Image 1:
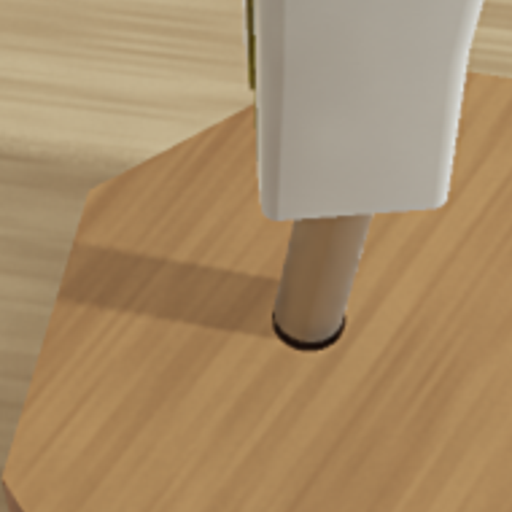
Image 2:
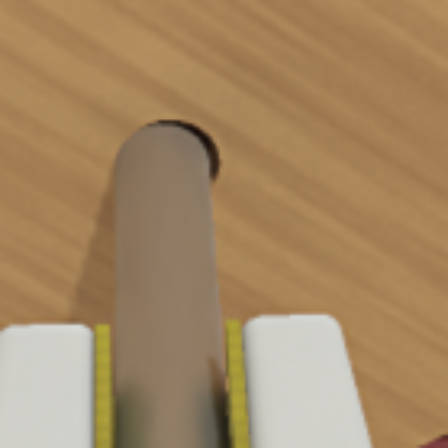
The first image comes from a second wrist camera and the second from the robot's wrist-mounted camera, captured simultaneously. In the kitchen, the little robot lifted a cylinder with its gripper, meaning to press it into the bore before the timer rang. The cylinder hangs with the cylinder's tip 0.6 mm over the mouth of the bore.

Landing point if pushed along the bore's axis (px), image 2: [161, 163]
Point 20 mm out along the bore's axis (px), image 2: [175, 311]
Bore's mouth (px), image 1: [308, 319]
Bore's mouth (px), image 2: [169, 163]
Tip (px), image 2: [161, 167]

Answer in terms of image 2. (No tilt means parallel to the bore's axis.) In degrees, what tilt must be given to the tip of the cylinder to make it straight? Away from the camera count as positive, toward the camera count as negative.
-6°

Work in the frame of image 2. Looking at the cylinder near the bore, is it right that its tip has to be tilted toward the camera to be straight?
Yes
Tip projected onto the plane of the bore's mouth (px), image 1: [308, 314]
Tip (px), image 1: [308, 311]
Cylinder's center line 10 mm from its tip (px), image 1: [321, 261]

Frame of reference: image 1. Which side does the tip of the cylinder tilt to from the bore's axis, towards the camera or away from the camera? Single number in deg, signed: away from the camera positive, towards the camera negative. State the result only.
-1

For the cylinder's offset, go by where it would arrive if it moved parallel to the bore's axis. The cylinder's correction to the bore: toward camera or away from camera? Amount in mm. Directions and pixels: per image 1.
Toward camera, 0.6 mm.
